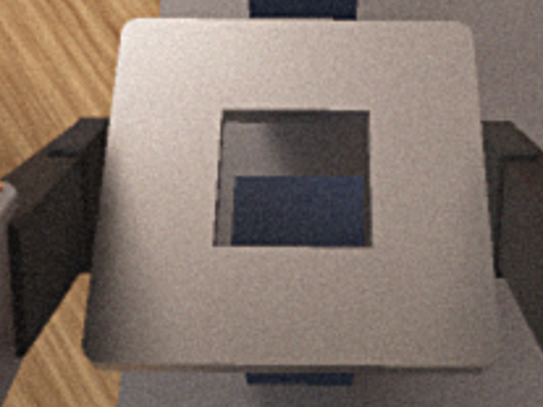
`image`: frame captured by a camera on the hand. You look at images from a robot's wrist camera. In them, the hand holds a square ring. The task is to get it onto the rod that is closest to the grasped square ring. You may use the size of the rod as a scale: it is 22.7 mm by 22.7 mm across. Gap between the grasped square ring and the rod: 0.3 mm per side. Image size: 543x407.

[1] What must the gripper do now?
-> It's lined up and straight, so slide it straight on.
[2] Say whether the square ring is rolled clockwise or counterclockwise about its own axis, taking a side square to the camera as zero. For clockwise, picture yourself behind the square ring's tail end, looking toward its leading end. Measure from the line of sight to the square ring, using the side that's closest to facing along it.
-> clockwise
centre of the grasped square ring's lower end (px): (294, 188)
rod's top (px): (297, 235)
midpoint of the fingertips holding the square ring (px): (295, 175)
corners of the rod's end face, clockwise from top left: (234, 175), (363, 176), (365, 299), (228, 298)
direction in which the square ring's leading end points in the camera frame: [-0.01, 0.49, 0.87]
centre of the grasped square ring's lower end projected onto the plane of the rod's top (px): (296, 235)
